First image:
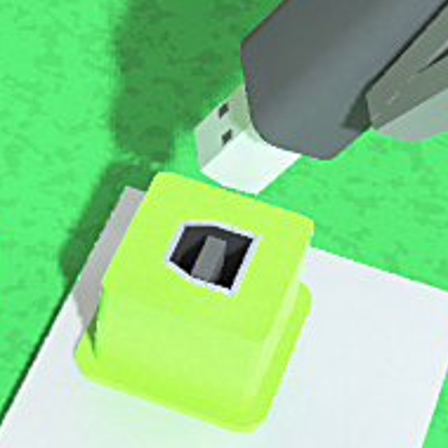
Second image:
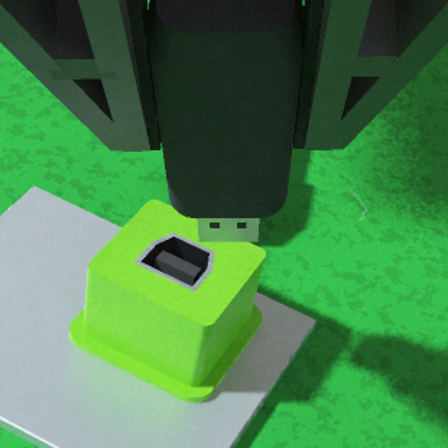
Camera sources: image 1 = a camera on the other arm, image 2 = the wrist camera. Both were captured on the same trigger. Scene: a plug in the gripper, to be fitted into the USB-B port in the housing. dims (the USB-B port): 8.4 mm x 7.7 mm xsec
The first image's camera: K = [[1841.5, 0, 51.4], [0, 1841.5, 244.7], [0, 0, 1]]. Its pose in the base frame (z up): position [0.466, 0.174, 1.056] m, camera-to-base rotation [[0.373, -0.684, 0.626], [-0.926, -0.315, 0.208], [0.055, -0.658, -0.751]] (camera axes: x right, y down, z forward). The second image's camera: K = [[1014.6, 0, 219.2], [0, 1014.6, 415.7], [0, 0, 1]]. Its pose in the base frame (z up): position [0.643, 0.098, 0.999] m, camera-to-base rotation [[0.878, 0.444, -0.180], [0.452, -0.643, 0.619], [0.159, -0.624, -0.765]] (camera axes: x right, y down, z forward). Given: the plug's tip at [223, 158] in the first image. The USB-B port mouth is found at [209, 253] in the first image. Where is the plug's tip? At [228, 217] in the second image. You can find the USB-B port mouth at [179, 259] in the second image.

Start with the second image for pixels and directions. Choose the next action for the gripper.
Tilt the plug's top 6.0° right and 26.8° away from the camera, pivoting on its lower end. Roll it 29.2° clockwise, as seen from its top. Shift the plug 5.6 mm left and 0.5 mm away from the camera. Then push it straight in.
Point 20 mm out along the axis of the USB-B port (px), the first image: [232, 128]
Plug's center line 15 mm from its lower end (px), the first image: [303, 84]
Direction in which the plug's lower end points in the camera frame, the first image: [-0.49, 0.48, 0.72]
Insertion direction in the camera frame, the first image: [-0.06, 0.66, 0.75]
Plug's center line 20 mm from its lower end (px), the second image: [227, 145]
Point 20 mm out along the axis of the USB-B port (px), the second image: [199, 144]
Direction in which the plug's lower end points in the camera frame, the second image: [0.01, 0.23, 0.97]
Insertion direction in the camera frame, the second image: [-0.16, 0.62, 0.76]
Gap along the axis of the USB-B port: 9.6 mm
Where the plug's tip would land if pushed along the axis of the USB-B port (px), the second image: [217, 269]
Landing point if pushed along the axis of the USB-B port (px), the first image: [212, 216]
